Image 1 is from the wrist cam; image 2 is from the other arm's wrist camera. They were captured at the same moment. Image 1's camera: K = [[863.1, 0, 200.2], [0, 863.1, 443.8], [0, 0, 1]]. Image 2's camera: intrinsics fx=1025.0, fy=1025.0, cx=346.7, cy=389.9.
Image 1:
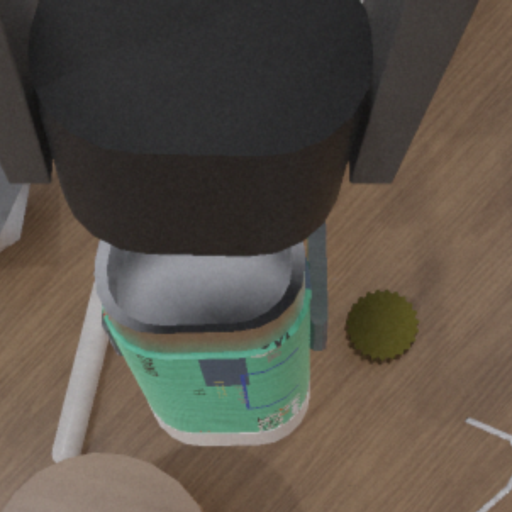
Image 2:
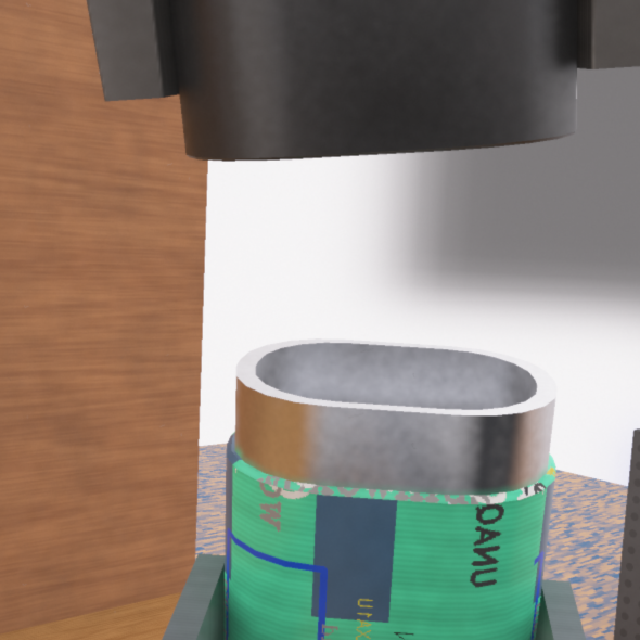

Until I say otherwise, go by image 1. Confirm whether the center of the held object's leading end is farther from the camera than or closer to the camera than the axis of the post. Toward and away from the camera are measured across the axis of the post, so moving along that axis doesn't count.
farther
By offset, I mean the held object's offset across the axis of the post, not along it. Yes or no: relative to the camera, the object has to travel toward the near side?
Yes
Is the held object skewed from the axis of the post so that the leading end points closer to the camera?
no
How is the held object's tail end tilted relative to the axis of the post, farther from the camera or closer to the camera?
closer
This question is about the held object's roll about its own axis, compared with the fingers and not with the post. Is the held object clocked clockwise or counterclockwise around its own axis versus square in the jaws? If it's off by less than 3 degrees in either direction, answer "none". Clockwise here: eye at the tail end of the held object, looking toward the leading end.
none
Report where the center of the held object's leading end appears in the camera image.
x=200, y=164
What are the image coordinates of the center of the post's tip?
x=198, y=263
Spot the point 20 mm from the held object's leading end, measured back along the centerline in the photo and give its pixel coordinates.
x=200, y=66
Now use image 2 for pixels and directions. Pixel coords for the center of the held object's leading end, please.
x=380, y=141
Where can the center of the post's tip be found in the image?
x=395, y=373
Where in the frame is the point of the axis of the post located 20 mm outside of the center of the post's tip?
x=407, y=194
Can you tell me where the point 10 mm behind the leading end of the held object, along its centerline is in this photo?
x=374, y=39
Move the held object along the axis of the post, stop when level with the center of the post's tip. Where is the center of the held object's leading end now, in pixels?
x=366, y=377
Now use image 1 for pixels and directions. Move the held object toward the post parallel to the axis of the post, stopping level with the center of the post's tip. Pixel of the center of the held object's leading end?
x=217, y=251
